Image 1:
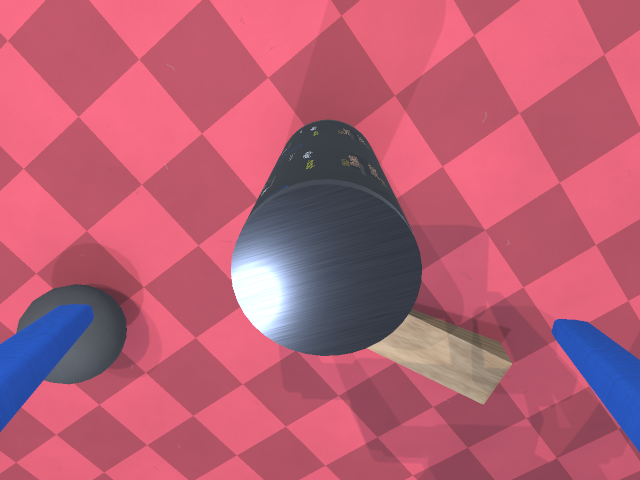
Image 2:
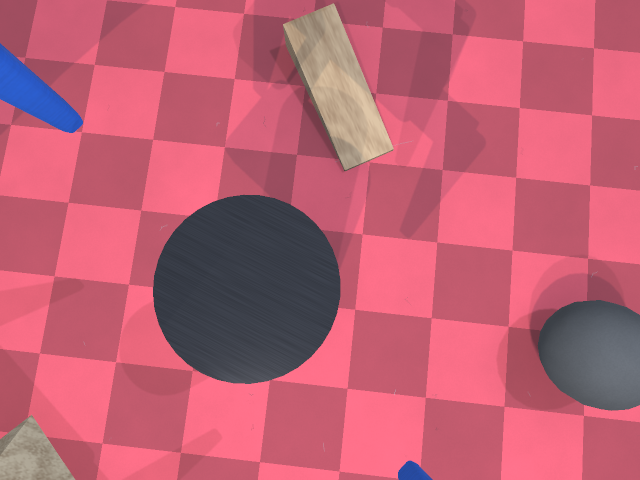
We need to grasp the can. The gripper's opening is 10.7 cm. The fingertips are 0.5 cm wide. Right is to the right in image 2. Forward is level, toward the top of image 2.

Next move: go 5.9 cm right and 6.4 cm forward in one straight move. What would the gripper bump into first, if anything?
Nothing
